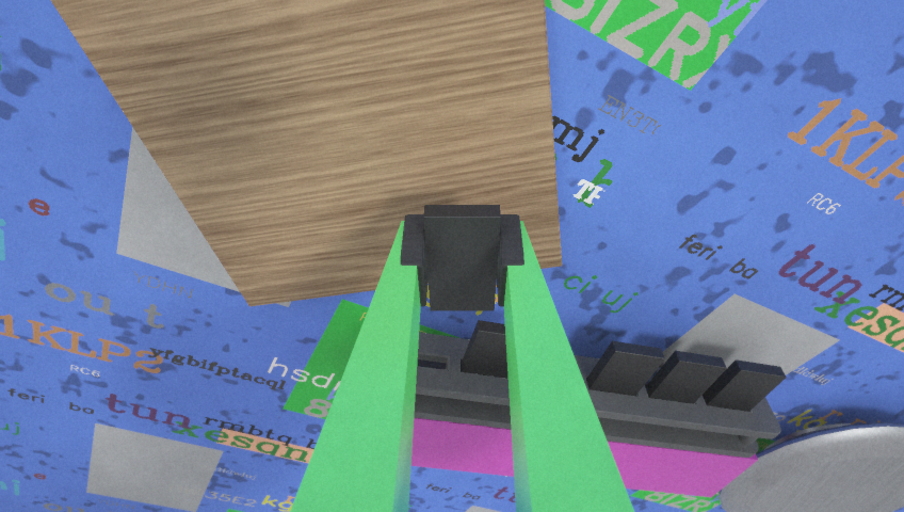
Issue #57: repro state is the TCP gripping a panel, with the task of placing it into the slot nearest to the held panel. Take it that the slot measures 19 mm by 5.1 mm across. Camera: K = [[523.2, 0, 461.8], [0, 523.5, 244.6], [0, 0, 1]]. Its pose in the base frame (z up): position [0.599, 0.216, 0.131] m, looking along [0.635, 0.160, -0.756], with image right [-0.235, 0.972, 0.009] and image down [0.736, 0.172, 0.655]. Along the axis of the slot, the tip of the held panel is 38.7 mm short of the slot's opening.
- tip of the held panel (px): (462, 304)
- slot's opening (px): (421, 359)
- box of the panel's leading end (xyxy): [430, 298, 494, 311]
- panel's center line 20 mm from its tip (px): (462, 258)
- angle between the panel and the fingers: 90.0°
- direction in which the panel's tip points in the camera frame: [0.00, 0.70, 0.71]
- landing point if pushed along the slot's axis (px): (435, 380)
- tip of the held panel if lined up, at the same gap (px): (445, 283)
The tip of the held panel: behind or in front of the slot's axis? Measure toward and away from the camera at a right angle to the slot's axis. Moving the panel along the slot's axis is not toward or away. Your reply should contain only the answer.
in front
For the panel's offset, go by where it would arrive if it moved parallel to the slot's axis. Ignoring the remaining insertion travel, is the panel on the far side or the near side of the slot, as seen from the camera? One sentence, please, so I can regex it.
It is on the near side.
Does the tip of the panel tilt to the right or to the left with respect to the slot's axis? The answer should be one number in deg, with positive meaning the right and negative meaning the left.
12.3
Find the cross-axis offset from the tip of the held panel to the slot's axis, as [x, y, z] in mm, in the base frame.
[0.0, -5.2, -7.8]
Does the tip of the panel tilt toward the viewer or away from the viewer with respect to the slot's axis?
away
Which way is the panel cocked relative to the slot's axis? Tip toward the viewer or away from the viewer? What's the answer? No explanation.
away
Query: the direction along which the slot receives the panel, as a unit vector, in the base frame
[1.00, 0.00, 0.00]
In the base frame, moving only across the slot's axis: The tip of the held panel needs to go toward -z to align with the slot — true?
yes
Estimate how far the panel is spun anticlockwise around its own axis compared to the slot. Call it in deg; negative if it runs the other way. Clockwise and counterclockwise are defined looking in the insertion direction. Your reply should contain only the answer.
0.0
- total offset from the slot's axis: 9 mm
